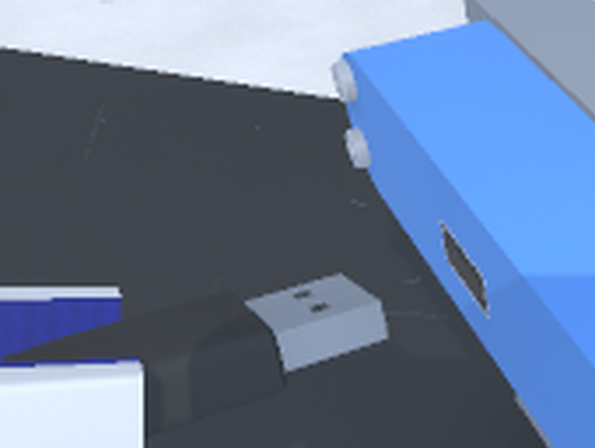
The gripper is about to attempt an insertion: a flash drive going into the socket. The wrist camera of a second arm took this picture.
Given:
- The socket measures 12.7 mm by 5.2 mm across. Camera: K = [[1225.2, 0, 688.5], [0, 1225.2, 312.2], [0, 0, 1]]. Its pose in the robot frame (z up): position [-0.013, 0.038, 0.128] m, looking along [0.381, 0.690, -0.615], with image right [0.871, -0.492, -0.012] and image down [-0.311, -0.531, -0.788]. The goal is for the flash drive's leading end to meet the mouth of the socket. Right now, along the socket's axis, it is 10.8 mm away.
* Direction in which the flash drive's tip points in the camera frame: [0.81, -0.30, 0.50]
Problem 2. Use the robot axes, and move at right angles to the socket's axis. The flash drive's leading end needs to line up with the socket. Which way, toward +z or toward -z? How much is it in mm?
+z, 3 mm
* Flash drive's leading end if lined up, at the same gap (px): (369, 297)
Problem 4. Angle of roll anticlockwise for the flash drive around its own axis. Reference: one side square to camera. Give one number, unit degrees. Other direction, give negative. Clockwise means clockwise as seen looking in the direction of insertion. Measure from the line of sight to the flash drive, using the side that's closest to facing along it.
-22
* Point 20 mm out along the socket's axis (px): (284, 324)
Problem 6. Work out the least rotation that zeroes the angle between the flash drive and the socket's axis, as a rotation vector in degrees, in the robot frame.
[0, -5, -6]
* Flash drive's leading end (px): (365, 304)
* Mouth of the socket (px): (464, 267)
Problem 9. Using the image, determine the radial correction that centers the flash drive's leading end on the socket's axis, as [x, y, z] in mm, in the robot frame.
[0.0, -3.4, 3.2]
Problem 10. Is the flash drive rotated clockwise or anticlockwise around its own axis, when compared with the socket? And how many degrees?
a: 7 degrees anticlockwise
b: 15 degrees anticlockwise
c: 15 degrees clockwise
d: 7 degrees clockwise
b
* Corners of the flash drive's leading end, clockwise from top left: (341, 272), (382, 300), (390, 338), (349, 308)
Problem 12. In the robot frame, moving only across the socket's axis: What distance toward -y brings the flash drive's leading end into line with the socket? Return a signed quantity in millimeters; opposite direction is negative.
3
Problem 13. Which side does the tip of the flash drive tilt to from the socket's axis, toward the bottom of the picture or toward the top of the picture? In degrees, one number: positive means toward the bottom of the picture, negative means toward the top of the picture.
0
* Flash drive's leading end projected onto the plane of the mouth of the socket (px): (456, 275)
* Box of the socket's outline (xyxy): [440, 220, 488, 316]
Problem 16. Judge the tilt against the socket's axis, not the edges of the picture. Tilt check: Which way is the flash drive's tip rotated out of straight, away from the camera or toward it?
The tip is rotated 8° away from the camera.
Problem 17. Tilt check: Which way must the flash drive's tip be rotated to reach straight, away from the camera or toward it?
The tip must be rotated 8° toward the camera.
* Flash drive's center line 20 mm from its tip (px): (181, 362)
